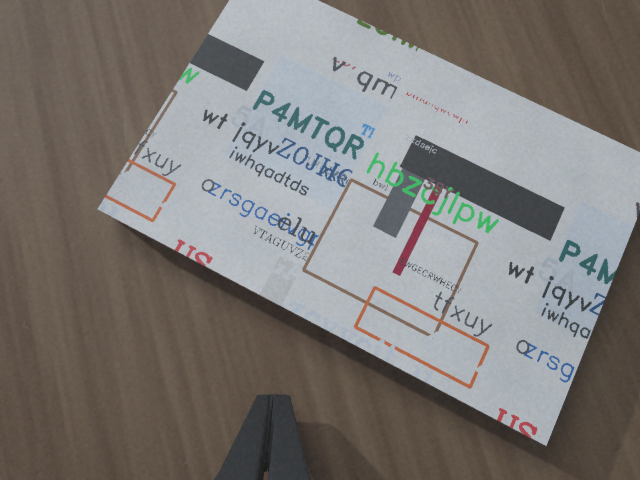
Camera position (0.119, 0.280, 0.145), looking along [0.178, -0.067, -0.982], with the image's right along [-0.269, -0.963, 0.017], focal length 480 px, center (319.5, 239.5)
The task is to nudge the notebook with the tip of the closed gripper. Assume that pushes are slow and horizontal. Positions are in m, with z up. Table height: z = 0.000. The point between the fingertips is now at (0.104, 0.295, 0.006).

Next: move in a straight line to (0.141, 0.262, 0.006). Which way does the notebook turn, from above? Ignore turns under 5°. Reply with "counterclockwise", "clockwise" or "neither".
neither

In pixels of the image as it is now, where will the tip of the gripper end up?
(351, 241)
